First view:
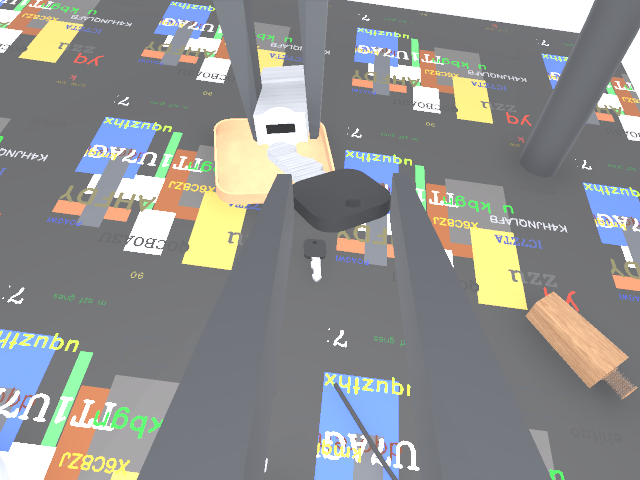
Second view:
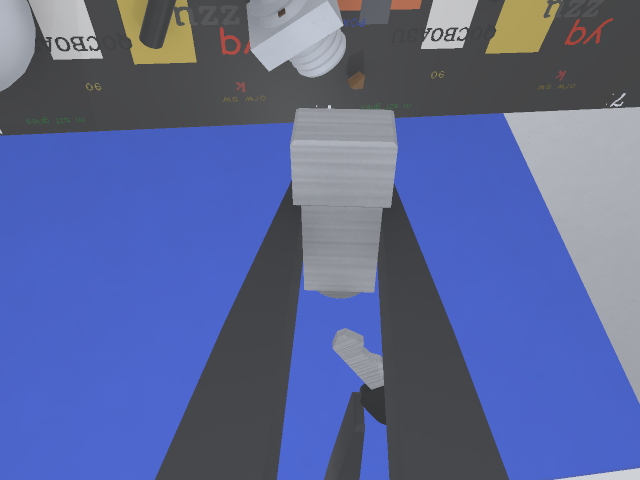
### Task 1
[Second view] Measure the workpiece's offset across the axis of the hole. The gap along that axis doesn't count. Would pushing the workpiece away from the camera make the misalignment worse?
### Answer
No
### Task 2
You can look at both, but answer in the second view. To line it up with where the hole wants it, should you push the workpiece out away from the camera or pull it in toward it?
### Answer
Push out
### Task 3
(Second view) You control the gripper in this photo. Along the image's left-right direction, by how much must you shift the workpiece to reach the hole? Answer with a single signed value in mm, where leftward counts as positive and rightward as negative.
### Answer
+1.0 mm
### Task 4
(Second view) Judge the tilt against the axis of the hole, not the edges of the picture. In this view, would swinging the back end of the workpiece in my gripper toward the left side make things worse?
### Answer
No
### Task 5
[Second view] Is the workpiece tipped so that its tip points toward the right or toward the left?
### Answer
Its tip points toward the left.
